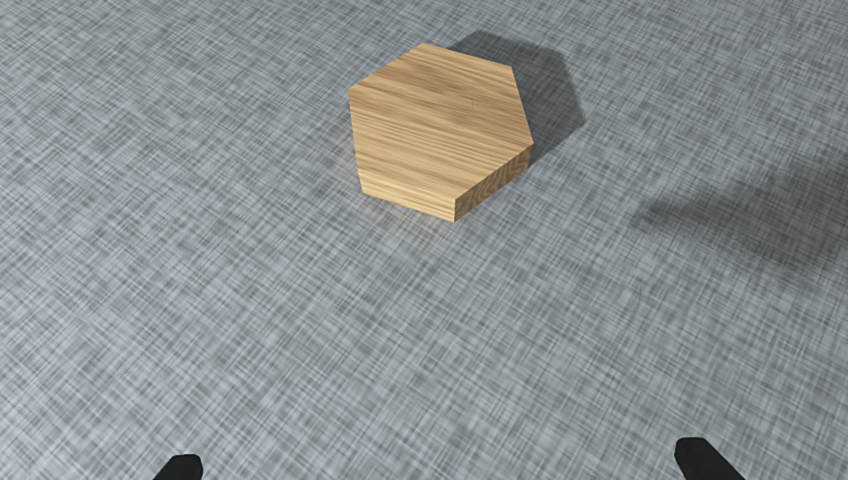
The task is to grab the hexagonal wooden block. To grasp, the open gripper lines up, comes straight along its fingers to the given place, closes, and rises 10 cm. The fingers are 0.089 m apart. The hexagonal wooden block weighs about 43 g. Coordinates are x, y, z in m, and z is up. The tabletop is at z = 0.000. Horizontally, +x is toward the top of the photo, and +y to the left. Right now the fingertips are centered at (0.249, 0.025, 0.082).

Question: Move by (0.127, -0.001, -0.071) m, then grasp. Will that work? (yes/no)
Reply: yes

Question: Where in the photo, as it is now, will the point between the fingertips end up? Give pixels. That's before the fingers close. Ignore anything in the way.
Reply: (438, 135)

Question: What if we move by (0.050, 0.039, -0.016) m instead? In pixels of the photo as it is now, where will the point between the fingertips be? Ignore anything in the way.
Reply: (284, 254)

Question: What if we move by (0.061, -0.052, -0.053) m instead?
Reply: (598, 267)

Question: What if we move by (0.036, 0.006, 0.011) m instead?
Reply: (404, 259)

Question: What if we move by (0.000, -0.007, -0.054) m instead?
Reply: (464, 475)

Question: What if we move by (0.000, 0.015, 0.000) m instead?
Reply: (360, 456)
